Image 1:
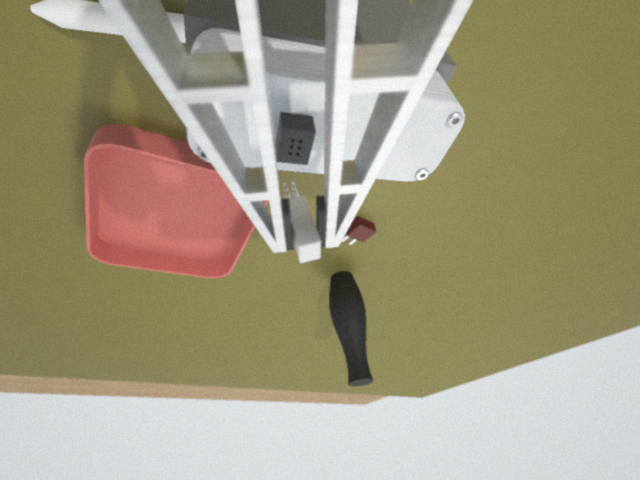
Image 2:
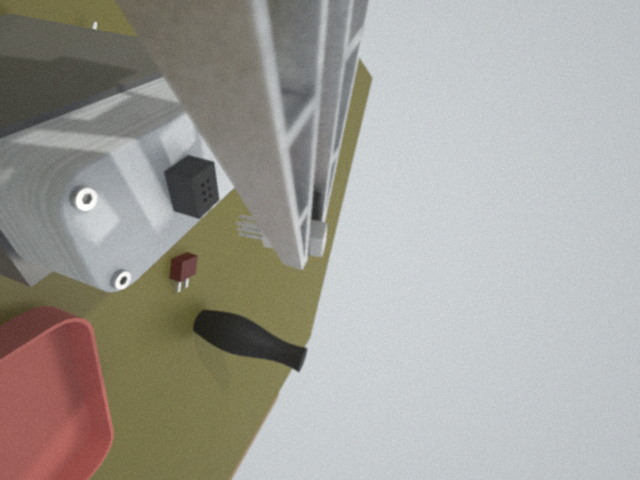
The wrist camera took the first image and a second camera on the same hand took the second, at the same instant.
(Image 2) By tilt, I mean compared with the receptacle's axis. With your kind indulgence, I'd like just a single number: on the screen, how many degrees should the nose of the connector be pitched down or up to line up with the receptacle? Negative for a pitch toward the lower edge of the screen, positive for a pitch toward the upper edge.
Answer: +7°
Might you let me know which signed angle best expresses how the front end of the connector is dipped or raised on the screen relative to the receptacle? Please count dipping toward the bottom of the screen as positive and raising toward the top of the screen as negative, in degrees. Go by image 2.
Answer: +7°
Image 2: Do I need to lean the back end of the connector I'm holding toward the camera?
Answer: Yes.
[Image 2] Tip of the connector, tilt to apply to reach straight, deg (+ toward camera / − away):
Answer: -7°
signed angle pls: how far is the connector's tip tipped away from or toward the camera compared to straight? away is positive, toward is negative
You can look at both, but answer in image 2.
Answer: -7°
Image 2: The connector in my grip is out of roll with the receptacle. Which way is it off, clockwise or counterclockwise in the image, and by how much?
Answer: Counterclockwise, by 12°.
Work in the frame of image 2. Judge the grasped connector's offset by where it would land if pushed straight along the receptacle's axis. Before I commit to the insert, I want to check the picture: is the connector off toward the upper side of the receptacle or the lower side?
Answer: It's off toward the lower side in the picture.
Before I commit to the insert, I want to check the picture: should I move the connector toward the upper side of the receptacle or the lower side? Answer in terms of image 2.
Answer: Move it toward the upper side in the picture.
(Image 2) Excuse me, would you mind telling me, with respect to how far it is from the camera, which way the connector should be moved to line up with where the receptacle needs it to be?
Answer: Nearer the camera
